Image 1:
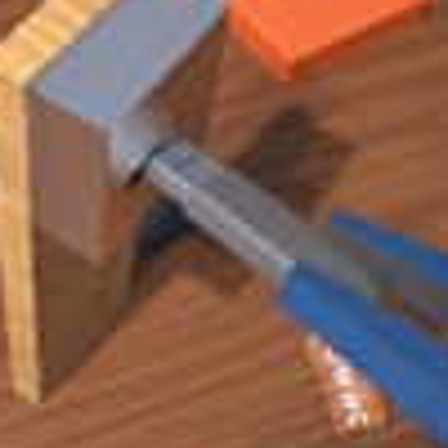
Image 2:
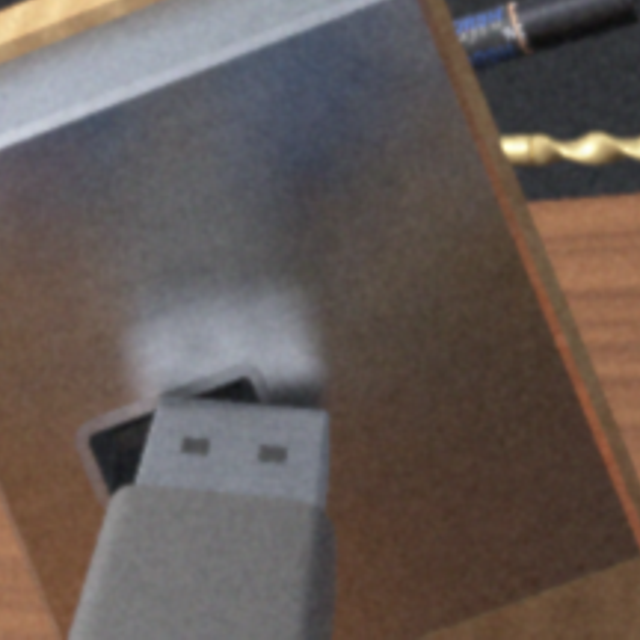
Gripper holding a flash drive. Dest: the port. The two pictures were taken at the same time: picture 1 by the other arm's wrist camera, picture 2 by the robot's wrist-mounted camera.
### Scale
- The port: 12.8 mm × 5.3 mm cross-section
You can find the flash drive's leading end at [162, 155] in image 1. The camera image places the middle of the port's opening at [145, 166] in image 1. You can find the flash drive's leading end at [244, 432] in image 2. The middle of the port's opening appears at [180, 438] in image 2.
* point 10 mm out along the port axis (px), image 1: [187, 190]
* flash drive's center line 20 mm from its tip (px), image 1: [237, 212]
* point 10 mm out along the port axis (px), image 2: [179, 526]
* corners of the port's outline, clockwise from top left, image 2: [85, 435], [249, 373], [277, 441], [112, 503]
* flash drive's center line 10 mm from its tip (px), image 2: [226, 524]
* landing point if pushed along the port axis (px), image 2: [243, 423]
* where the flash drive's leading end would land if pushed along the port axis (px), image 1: [158, 153]

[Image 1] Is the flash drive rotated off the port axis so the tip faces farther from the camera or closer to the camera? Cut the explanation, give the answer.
farther

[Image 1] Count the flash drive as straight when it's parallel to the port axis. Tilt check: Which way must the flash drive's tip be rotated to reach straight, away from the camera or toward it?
The tip must be rotated 6° toward the camera.

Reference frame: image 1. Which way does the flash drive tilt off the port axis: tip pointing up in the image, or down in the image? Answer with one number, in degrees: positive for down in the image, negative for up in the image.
-6

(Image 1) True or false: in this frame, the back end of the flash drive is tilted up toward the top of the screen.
False

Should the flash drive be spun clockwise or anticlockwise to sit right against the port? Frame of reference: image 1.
anticlockwise

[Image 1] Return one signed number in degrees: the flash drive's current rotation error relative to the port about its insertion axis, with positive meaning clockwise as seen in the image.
21

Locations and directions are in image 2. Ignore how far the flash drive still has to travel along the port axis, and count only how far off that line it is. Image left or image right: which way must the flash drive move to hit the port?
Image left
